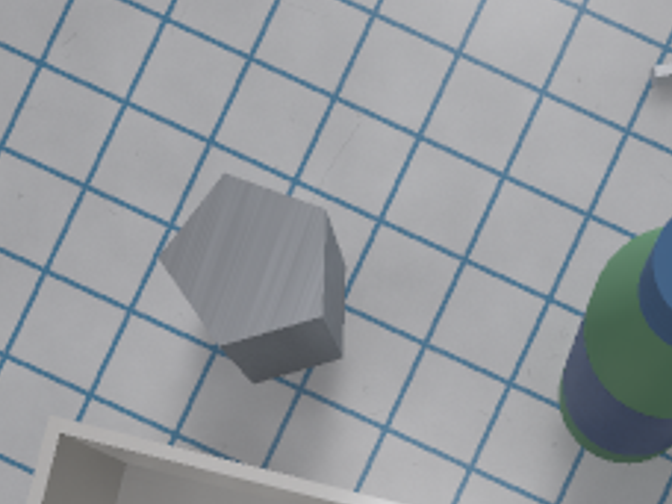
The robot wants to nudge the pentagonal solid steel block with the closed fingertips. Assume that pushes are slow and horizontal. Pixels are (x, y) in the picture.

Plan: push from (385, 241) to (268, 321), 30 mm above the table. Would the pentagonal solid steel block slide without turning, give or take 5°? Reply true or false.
false
